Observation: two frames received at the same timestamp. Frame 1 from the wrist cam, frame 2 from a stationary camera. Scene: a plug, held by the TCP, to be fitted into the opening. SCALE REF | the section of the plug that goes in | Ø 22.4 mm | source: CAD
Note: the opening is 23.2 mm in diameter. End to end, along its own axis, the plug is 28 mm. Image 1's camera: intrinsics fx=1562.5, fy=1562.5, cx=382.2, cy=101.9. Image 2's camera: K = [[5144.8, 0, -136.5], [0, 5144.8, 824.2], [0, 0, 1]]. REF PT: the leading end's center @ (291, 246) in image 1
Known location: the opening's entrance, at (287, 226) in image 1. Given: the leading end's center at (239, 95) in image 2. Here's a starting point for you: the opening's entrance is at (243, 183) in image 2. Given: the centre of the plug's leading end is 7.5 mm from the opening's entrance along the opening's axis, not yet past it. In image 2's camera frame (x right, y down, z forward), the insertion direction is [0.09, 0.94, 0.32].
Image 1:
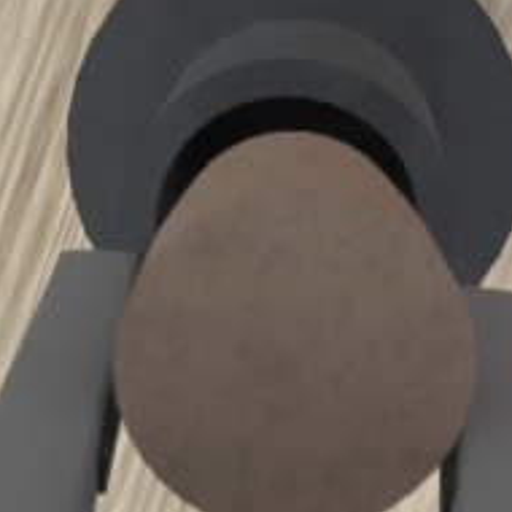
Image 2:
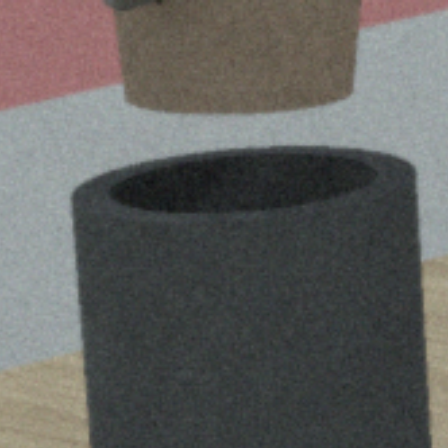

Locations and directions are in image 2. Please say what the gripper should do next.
Tilt the plug's back end 2 degrees left, pivoting on its leading end. Shift the plug 0.6 mm to the near side. Then push it straight in.
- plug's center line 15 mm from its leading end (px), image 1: (293, 304)
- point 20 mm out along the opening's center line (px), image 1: (278, 293)
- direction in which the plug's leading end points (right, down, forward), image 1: [-0.07, -0.19, 0.98]
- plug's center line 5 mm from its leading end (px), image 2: (237, 36)
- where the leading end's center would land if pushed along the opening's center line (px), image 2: (244, 181)
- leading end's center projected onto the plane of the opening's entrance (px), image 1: (294, 224)

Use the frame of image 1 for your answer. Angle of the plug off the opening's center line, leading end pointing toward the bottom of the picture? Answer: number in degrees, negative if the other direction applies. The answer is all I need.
-1

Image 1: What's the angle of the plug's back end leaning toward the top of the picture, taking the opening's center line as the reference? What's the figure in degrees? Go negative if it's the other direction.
-1

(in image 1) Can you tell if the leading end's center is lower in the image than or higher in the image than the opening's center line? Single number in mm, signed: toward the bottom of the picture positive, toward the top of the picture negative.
-0.2
